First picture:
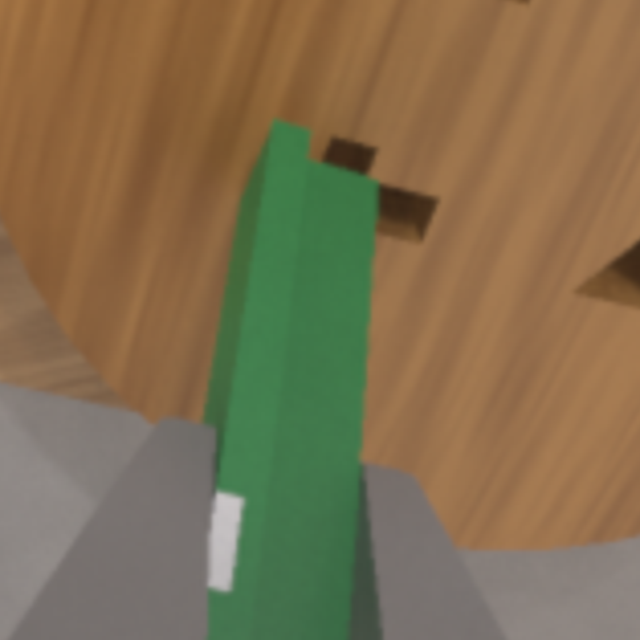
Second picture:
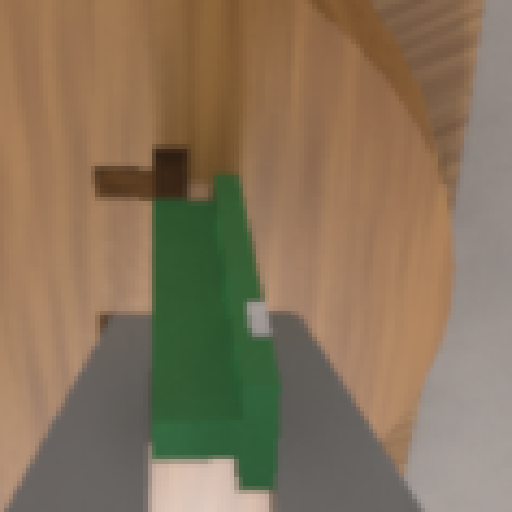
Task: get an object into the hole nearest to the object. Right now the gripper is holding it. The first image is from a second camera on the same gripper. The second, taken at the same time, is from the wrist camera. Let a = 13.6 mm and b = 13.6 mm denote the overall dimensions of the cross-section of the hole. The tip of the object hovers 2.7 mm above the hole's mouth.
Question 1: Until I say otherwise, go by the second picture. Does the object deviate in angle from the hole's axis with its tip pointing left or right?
Left

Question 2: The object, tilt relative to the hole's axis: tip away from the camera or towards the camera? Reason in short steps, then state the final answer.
Tip at (195, 214)
50 mm back along its center line: (211, 392)
If it were straight, that would be at (180, 503)
The difference has a component of 93.3 px towards the camera
At about 5.83 px/mm, that's 93.3 / 5.83 = 16.0 mm
Its back end leans asin(16.0 / 50) = 19° that way, so its tip points away from the camera
Answer: Away

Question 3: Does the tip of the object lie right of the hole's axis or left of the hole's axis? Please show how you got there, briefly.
Tip at (195, 214), hole at (141, 184)
Gap along the axis ≈ 2.7 mm
Pushed straight in, it lands at (195, 201)
Its miss has a component of 55.0 px right
Scale that way ≈ 7.03 px/mm
Offset = 55.0 / 7.03 = 7.8 mm
Answer: Right

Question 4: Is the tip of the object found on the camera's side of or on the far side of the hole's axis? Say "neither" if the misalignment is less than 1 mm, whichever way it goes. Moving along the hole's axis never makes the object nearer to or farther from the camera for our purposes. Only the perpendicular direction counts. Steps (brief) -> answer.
The second picture: tip at (195, 214), hole at (141, 184)
The first picture: tip at (313, 177), hole at (371, 207)
Let g be the gap along the axis, d the offset away from the second picture's camera, and s the offset to the right in the second picture
s ≈ 7.8 mm
In the second picture it looks 3.4 mm out along the axis: 0.63 g + 0.78 d - 0.03 s = 3.4
In the first picture it looks -4.3 mm out along the axis: 0.5 g - 0.7 d - 0.51 s = -4.3
Solving: g = 2.8 mm, d = 2.4 mm
Answer: Far side

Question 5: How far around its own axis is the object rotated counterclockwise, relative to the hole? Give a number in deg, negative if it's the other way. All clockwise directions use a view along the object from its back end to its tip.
-1

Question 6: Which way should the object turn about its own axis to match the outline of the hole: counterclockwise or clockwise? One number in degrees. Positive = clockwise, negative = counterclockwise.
-1

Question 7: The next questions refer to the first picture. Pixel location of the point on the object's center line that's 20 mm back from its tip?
(296, 334)

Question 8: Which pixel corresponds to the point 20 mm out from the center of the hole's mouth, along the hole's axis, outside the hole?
(399, 314)

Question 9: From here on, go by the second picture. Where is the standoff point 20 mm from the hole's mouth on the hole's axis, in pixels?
(131, 281)

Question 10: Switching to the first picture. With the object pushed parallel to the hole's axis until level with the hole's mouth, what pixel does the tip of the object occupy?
(311, 165)
